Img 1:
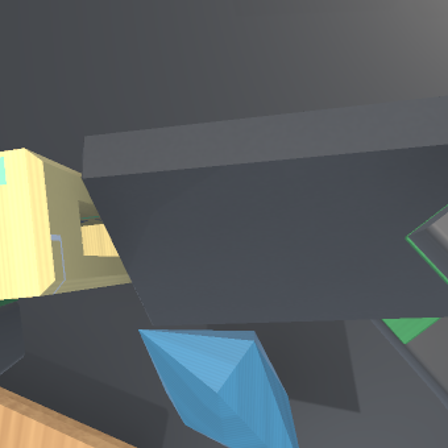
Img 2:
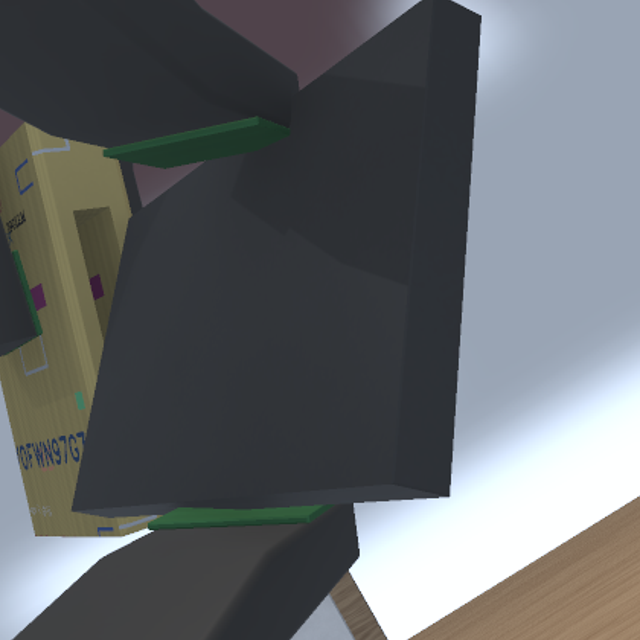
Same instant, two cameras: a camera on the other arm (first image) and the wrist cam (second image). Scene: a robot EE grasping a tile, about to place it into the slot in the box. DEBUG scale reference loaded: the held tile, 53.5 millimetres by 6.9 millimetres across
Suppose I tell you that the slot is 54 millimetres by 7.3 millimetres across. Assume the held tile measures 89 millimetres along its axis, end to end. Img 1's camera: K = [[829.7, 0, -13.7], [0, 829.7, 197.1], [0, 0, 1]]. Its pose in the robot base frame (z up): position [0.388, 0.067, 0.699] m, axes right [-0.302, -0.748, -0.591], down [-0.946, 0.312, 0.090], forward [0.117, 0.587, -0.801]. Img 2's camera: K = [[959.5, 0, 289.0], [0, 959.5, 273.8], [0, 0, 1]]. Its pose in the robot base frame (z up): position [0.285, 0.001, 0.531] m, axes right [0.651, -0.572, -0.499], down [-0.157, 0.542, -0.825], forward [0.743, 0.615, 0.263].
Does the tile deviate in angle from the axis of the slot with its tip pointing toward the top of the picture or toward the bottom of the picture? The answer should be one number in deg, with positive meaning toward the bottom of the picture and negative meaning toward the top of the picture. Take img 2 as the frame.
+2
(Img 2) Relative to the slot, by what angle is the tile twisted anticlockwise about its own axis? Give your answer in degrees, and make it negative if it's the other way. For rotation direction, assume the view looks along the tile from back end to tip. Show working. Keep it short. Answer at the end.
Across its tip, its midline runs from (89, 514) to (145, 224)
Matched to the slot, that would run from (155, 510) to (83, 218)
So it's rolled about 26° clockwise
=> -26
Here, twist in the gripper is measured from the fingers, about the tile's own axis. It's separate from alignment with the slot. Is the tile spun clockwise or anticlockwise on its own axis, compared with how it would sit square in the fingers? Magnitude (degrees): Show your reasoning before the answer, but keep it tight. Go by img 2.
Across its tip, its midline runs from (89, 514) to (145, 224)
Square in the fingers, that would run from (144, 513) to (94, 217)
So it's rolled about 21° clockwise
=> clockwise, 21°
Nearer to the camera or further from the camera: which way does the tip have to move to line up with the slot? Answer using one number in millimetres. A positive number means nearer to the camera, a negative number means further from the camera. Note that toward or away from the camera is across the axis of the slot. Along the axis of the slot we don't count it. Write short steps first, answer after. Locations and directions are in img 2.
Img 2: tip at (119, 361), slot at (125, 352)
Img 1: tip at (122, 245), slot at (118, 233)
Let g be the gap along the axis, d the offset away from img 2's camera, and s the offset downward in img 2
s ≈ 1.2 mm
In img 2 it looks -1.6 mm out along the axis: 0.44 g + 0.9 d - 0.01 s = -1.6
In img 1 it looks 0.5 mm out along the axis: 0.98 g - 0.01 d + 0.17 s = 0.5
Solving: g = 0.3 mm, d = -1.9 mm
=> -1.9
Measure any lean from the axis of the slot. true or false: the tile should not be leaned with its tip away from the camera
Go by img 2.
true
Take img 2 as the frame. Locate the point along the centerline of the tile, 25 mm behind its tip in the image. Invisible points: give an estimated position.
(177, 336)
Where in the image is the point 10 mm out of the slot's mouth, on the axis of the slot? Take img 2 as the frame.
(150, 343)
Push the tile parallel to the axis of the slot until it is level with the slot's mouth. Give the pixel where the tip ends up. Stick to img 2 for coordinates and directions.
(118, 362)
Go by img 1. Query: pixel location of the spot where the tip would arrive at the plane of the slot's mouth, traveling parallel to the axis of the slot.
(121, 245)
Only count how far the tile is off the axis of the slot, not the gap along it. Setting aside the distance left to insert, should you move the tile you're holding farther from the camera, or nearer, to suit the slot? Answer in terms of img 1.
Nearer
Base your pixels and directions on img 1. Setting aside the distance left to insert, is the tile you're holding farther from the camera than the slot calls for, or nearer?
Farther
